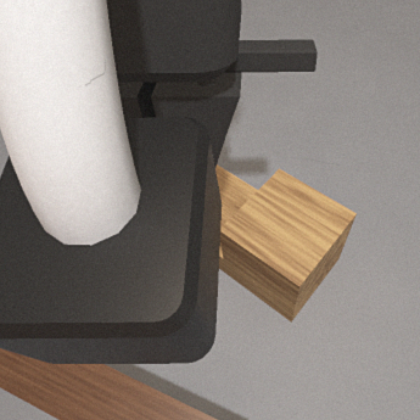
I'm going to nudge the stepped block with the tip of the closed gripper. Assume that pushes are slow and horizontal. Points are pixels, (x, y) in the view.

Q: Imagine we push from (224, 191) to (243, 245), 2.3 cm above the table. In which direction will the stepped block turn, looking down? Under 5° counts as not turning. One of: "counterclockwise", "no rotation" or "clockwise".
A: counterclockwise
